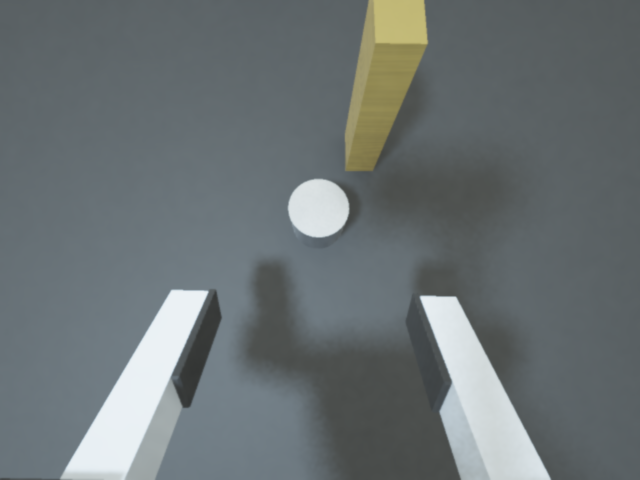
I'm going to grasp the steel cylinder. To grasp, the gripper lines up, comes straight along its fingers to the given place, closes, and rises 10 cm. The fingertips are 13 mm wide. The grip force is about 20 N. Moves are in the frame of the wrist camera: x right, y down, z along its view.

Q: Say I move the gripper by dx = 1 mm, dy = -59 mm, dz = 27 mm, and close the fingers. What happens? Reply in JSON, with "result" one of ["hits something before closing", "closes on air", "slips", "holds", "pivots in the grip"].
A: {"result": "closes on air"}
